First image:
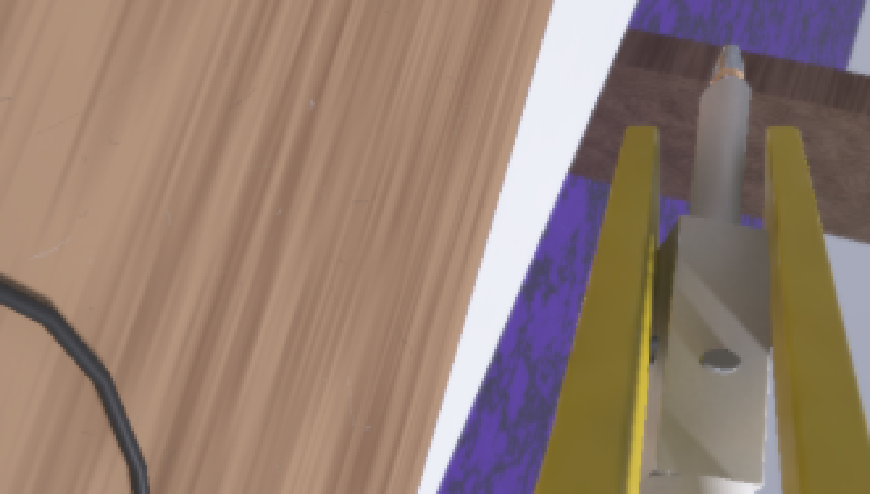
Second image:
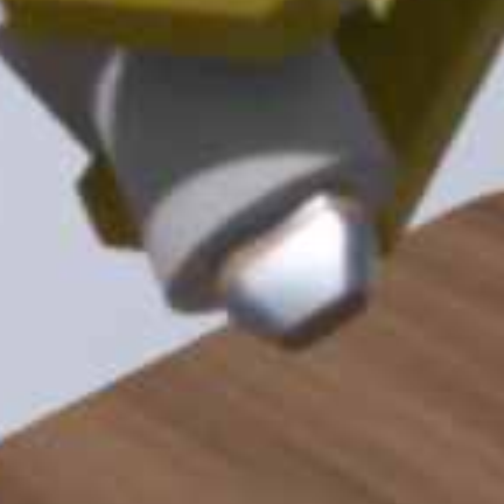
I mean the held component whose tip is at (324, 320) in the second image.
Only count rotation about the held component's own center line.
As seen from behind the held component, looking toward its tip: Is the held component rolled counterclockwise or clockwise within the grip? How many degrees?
clockwise, 14 degrees

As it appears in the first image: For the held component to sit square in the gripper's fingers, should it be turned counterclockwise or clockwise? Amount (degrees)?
counterclockwise, 14 degrees
